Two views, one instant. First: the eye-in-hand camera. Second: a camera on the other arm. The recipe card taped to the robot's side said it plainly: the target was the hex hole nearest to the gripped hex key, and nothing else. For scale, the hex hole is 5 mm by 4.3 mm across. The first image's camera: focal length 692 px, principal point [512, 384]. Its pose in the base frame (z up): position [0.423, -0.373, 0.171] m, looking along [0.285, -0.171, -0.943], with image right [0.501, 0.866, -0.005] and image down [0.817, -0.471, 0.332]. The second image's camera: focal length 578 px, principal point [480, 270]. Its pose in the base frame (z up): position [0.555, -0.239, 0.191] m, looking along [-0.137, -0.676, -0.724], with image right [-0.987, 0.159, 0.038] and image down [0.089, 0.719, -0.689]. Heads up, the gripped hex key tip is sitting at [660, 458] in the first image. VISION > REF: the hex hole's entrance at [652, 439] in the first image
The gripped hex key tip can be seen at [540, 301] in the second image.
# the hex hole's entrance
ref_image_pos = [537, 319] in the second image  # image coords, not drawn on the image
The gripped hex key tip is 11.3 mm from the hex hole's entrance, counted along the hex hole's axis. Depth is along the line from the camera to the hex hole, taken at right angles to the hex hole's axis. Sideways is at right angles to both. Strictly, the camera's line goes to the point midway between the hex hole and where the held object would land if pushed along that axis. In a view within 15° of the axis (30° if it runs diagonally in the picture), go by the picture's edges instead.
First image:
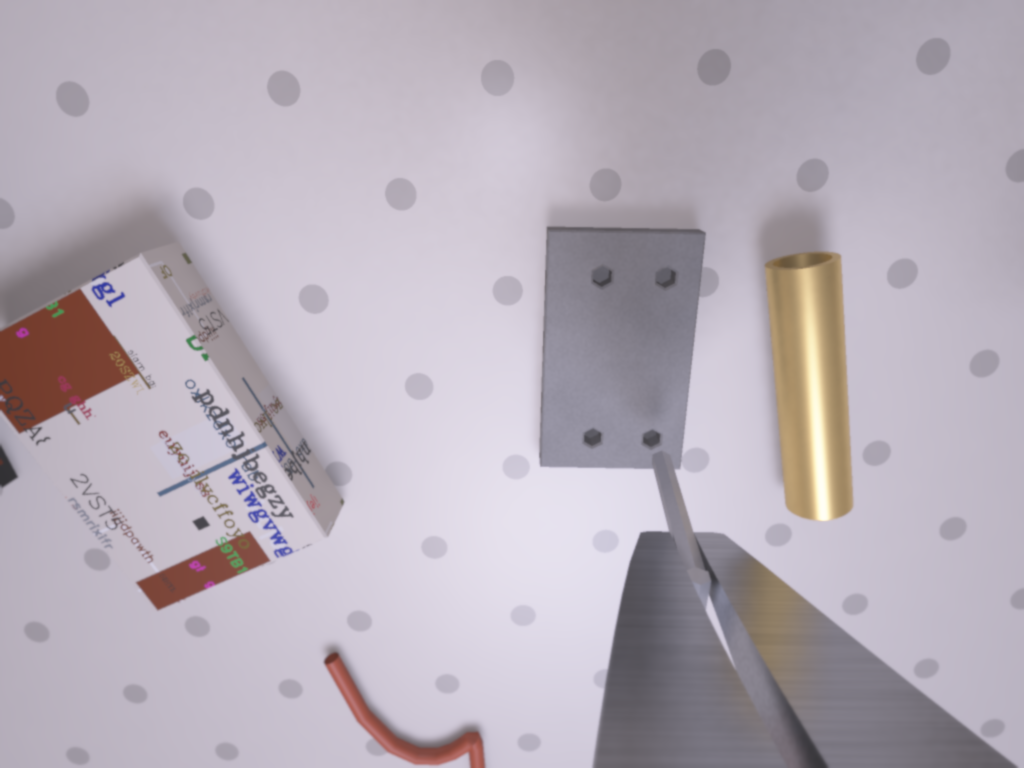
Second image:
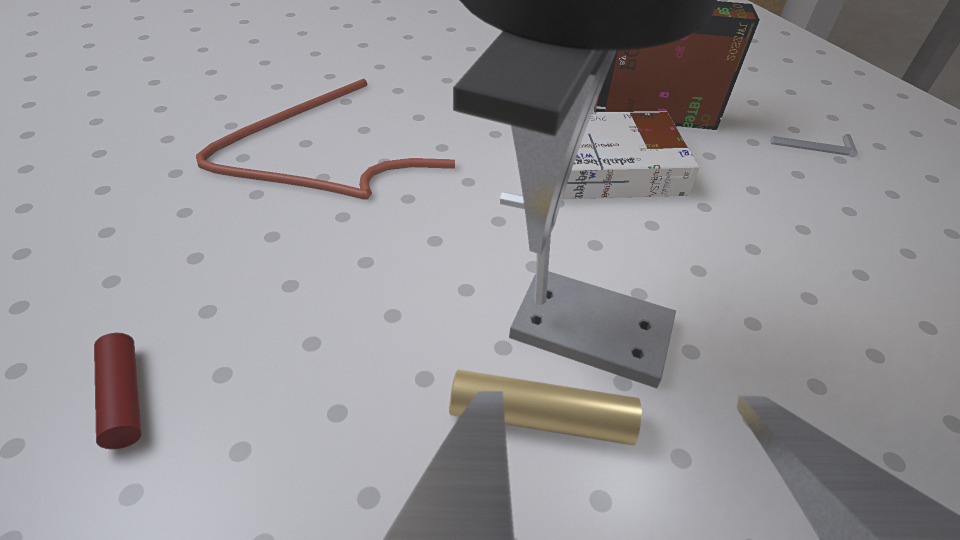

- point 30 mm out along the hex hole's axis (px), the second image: [545, 268]
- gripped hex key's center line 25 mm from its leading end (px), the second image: [543, 252]
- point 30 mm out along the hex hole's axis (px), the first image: [678, 496]
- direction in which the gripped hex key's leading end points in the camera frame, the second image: [0.03, 0.74, 0.67]
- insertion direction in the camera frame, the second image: [-0.04, 0.69, 0.72]

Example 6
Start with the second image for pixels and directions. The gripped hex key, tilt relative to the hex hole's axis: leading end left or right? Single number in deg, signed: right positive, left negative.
+4

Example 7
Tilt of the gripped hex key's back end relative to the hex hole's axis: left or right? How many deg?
left, 4°

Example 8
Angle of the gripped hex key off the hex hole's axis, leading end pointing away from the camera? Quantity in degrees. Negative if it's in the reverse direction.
-4

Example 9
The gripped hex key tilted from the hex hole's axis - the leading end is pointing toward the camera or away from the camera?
toward
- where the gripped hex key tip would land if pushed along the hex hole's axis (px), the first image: [651, 439]
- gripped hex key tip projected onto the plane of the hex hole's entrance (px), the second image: [537, 319]
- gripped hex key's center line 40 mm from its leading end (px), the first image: [691, 567]
